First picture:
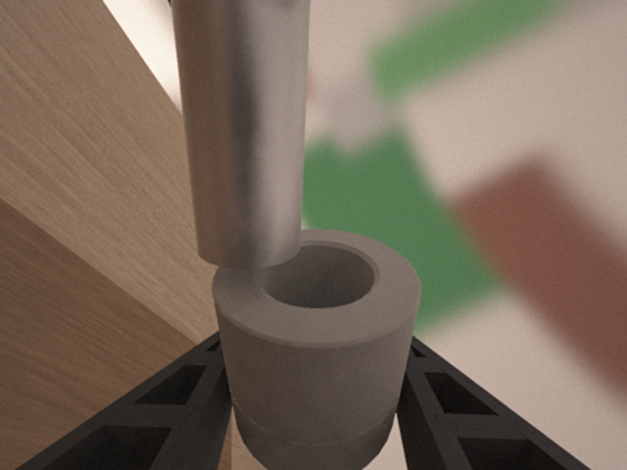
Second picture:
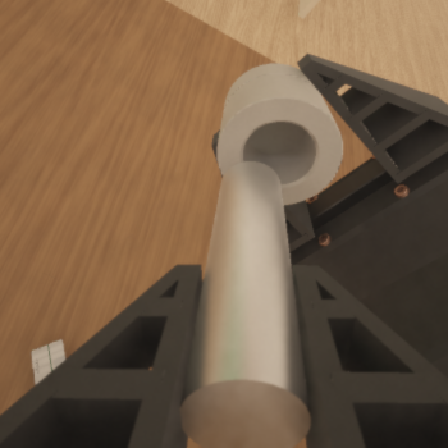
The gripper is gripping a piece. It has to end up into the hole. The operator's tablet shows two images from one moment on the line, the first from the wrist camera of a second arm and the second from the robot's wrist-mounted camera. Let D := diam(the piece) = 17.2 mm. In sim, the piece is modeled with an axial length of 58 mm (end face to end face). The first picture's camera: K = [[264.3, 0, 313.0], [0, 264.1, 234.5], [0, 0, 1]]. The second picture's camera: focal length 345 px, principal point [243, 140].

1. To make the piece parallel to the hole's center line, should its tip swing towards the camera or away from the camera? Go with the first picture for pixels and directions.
Away
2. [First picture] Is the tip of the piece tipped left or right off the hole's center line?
Left
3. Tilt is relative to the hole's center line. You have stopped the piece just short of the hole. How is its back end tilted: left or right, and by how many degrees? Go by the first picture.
Right, 3°
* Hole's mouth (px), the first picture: [316, 267]
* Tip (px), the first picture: [251, 245]
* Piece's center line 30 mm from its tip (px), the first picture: [244, 40]
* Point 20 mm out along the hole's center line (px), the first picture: [318, 152]
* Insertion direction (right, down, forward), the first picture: [-0.01, 0.91, 0.41]
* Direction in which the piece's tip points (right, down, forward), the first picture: [-0.06, 0.93, 0.35]
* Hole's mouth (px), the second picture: [279, 156]
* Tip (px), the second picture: [250, 188]
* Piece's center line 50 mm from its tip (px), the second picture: [246, 360]
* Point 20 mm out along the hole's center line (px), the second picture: [285, 200]
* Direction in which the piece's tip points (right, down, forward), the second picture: [0.03, -0.40, 0.92]
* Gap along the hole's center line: 4 mm
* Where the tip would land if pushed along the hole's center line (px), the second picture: [250, 179]
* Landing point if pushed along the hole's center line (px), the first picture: [253, 266]
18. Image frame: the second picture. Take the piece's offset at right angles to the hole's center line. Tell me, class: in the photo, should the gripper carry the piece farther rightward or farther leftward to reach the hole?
It should carry it farther rightward.
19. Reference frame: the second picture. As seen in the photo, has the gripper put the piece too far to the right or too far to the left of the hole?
It has put it too far to the left.
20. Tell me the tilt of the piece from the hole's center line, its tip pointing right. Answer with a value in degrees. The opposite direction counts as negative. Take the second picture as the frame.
0
